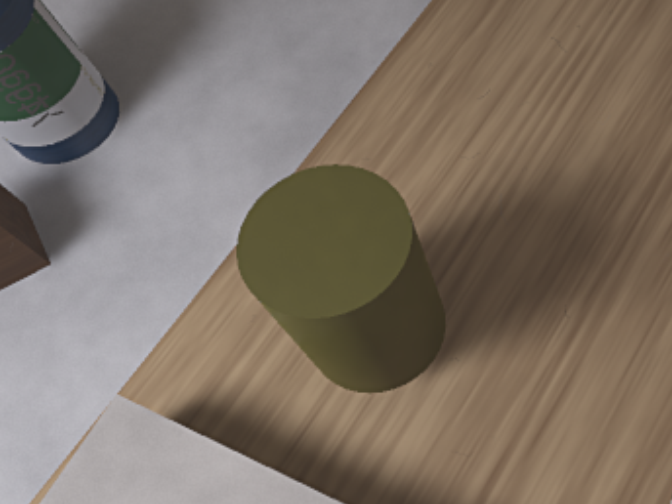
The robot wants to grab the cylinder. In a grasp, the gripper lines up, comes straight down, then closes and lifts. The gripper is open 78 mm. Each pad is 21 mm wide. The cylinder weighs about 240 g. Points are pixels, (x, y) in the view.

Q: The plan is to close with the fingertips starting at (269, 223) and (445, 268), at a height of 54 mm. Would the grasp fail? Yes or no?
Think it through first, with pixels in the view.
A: Way in: clear.
The fingers overlap it by 28 mm from their tips.
Width at the pads: 64 mm
Once gripped, the pads press on it about 5° from head-on.
Weight: about 240 g
Center of mass: (353, 287), 13 mm horizontally from the middle of where it's gripped
The pads can hold that.
Answer: No
